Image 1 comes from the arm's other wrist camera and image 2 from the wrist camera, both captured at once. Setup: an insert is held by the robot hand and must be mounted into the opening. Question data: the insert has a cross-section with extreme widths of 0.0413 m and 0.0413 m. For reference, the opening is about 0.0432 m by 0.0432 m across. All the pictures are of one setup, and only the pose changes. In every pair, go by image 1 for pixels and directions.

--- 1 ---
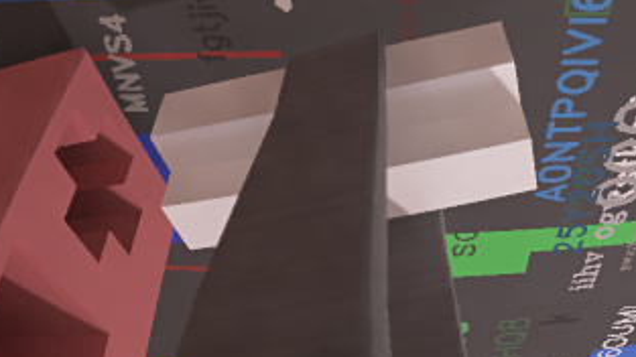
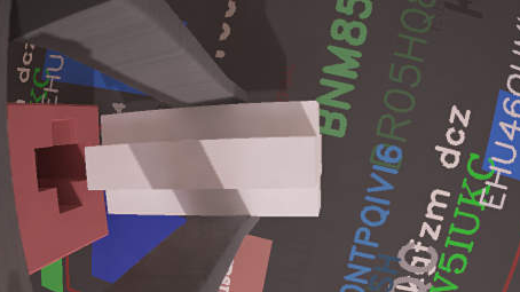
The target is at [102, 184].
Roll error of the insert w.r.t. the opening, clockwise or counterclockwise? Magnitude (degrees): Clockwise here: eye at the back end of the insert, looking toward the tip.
0°
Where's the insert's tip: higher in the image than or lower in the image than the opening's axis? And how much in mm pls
lower, 0.4 mm
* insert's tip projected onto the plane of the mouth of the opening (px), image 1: [102, 186]
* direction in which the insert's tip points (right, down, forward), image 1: [-0.97, 0.21, 0.10]

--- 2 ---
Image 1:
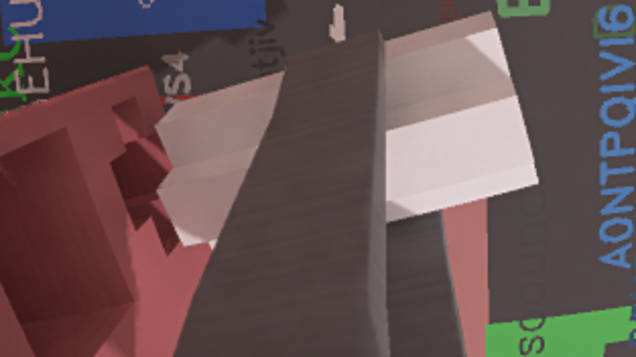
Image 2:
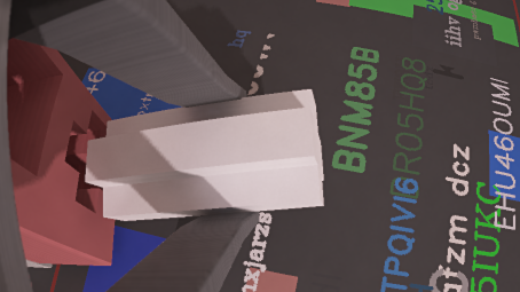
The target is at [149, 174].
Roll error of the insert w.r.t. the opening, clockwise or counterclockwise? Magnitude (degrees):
counterclockwise, 10°
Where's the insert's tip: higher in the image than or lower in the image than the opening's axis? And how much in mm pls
lower, 5.1 mm
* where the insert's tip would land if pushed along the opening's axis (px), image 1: [157, 191]
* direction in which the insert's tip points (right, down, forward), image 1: [-0.95, 0.27, 0.14]

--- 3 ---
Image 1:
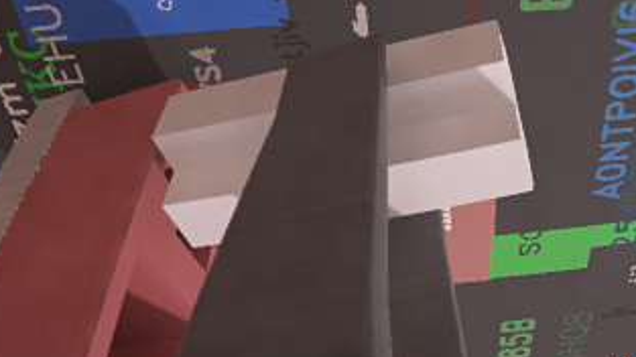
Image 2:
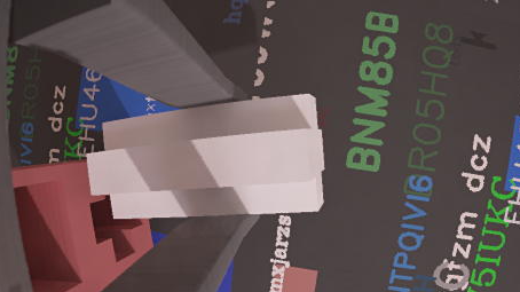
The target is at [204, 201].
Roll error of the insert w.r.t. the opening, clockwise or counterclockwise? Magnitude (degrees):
counterclockwise, 1°
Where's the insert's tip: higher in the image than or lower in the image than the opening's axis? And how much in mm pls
higher, 9.4 mm
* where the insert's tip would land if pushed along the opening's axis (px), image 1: [159, 179]
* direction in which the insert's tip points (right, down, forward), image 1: [-0.96, 0.22, 0.18]
